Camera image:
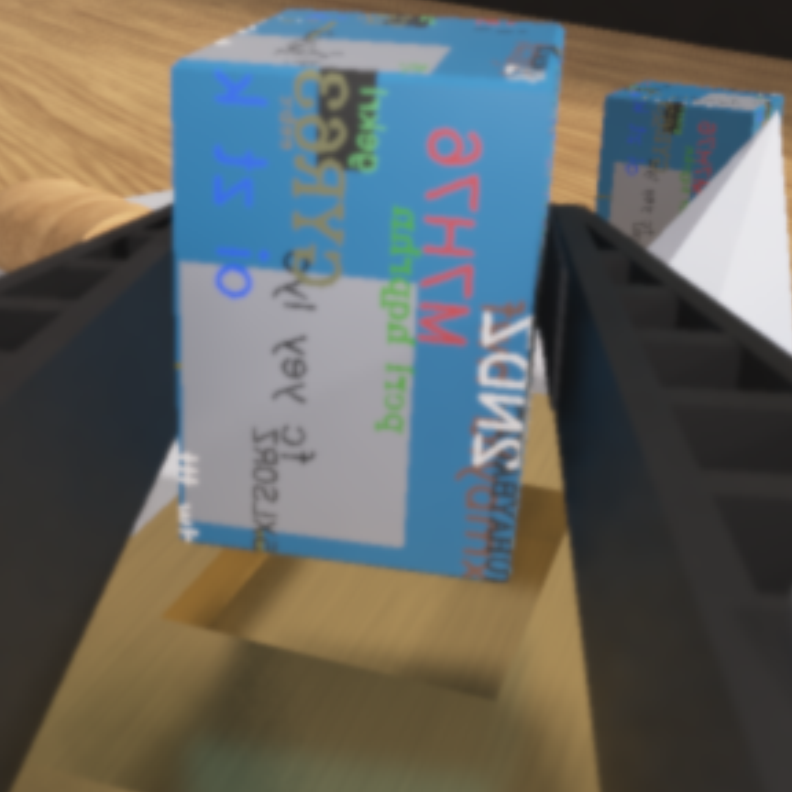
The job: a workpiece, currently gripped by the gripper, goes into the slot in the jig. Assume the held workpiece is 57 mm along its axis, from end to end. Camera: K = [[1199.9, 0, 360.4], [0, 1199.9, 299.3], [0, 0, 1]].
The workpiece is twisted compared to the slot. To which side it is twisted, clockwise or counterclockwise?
Counterclockwise
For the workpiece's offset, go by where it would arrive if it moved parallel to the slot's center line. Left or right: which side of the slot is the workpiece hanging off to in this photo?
left
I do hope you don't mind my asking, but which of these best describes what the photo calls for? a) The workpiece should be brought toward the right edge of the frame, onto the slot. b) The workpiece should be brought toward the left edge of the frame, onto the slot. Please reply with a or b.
a
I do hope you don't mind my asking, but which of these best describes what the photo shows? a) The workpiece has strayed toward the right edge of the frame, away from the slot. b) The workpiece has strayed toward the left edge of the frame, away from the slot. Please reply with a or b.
b
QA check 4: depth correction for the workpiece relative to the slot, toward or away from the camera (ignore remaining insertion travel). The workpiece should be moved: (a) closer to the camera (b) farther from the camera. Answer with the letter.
b
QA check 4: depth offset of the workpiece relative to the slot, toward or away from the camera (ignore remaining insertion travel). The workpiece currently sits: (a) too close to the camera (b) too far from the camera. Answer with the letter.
a
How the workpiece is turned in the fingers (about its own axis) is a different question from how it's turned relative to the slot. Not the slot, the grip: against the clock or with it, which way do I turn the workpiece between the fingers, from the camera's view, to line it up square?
against
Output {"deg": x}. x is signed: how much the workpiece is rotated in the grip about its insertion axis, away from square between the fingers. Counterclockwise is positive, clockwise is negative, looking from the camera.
{"deg": -5}
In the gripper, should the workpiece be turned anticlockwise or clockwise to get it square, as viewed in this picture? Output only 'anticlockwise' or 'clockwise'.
anticlockwise
